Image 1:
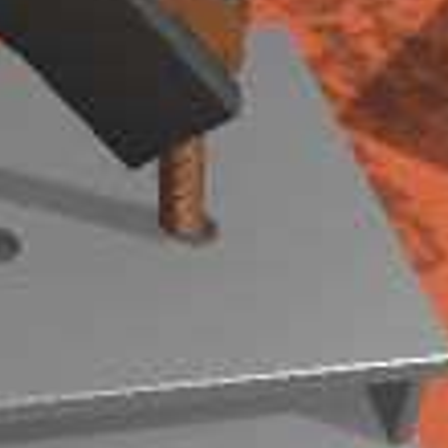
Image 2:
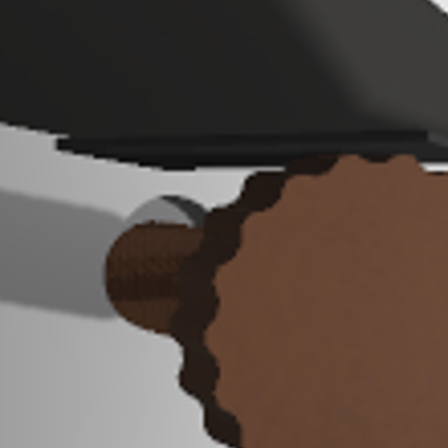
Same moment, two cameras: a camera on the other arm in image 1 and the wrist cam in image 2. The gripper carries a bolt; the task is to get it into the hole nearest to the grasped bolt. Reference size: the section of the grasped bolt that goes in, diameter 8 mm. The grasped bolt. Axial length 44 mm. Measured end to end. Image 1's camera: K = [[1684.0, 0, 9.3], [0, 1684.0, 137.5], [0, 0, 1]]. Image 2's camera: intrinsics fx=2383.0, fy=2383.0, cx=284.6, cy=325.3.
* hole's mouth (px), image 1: (192, 227)
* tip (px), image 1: (180, 221)
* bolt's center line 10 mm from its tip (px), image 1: (181, 179)
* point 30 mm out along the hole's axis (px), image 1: (216, 91)
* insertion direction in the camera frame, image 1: [-0.06, 0.77, 0.64]
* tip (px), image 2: (155, 274)
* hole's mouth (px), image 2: (172, 256)
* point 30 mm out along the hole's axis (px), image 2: (360, 251)
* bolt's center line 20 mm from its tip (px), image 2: (241, 297)
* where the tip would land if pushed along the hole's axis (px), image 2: (142, 275)
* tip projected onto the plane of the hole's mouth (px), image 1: (178, 231)
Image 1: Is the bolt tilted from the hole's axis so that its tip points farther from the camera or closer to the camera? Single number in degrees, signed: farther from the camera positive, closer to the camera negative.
4
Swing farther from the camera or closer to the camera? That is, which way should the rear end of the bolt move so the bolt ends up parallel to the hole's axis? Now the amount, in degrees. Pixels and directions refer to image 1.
4° farther
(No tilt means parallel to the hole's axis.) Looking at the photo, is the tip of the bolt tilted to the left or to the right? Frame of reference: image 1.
To the right.
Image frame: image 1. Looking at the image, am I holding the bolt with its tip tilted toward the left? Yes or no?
No
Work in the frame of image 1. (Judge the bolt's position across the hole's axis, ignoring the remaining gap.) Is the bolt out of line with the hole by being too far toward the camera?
Yes
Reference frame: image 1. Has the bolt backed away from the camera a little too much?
No
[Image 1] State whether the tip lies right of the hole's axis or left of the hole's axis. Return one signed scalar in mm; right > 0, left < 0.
-2.3
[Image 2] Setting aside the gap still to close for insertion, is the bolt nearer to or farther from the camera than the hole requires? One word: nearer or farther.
nearer
